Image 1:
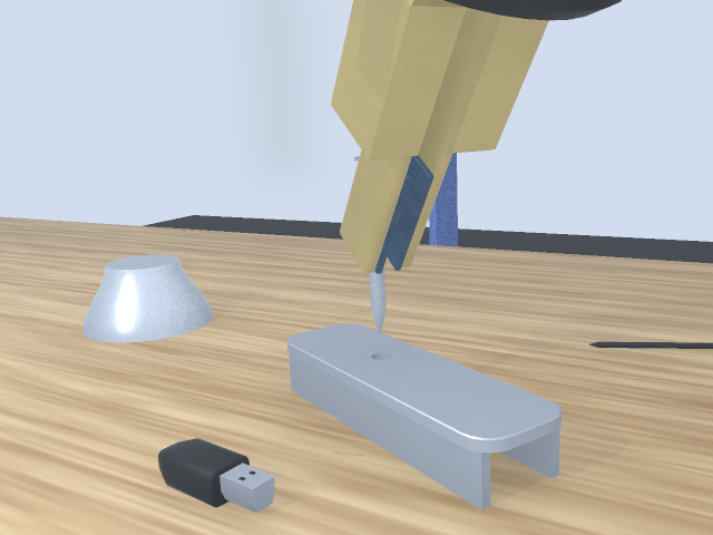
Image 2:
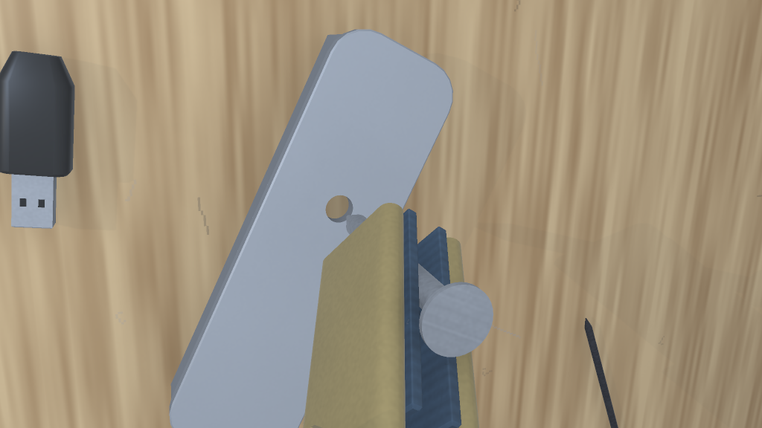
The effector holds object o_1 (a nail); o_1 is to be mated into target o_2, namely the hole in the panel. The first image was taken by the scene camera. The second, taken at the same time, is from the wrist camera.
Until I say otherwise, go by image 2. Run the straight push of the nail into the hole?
Yes. It's lined up and straight, so slide it straight in.
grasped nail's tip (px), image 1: (379, 333)
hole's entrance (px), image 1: (381, 356)
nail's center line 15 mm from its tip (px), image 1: (377, 288)
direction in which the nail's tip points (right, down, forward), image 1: [0.05, 0.97, 0.22]
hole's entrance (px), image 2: (339, 208)
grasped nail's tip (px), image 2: (348, 216)
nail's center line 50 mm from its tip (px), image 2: (438, 302)
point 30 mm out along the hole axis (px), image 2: (380, 247)
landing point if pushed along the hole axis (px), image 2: (338, 208)
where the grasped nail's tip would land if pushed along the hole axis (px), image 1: (380, 356)
